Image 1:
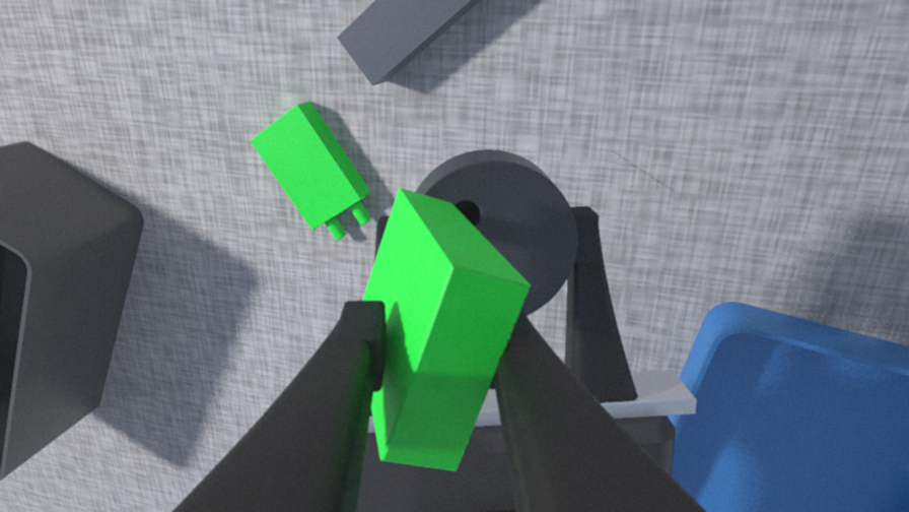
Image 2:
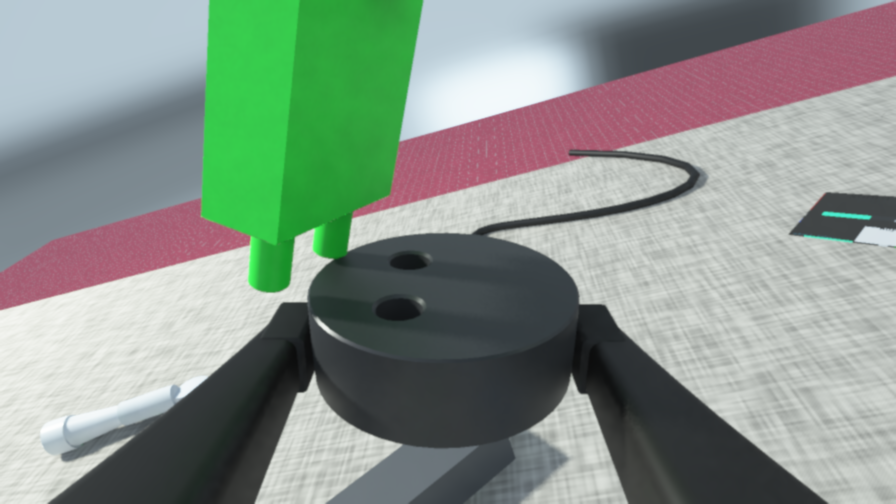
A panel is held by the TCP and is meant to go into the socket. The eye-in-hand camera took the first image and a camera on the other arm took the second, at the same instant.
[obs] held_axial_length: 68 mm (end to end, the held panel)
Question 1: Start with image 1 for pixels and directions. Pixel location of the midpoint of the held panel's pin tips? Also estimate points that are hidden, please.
(396, 246)
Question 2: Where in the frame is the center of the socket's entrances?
(465, 247)
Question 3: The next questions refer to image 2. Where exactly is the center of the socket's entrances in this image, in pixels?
(405, 281)
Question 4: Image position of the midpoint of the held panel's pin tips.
(301, 267)
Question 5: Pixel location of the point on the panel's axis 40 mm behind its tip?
(328, 36)
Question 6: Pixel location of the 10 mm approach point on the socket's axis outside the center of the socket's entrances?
(403, 229)
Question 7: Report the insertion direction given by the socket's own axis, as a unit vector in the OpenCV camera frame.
[-0.01, 0.91, 0.41]
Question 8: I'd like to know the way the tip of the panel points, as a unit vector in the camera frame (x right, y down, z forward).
[-0.20, 0.90, 0.38]
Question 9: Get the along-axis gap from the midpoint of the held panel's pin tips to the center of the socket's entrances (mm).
1.7 mm
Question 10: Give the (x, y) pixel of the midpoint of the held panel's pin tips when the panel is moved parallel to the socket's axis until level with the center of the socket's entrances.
(302, 276)
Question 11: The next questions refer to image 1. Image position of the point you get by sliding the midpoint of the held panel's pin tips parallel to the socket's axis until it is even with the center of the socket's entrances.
(396, 244)
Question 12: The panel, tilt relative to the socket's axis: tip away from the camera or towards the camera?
away
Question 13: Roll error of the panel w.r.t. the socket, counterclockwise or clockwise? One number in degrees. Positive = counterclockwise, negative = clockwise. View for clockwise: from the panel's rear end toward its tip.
-20.0
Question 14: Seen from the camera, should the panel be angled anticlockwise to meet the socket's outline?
Yes
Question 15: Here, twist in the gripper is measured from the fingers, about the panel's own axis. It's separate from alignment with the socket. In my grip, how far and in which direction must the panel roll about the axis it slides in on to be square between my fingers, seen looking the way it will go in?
19.9° counterclockwise
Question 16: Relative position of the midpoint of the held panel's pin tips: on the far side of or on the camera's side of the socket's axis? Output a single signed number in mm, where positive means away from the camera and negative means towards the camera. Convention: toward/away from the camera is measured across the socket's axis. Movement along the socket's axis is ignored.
-1.0
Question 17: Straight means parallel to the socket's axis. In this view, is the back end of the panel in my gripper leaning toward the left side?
No
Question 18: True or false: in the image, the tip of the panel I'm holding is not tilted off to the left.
False
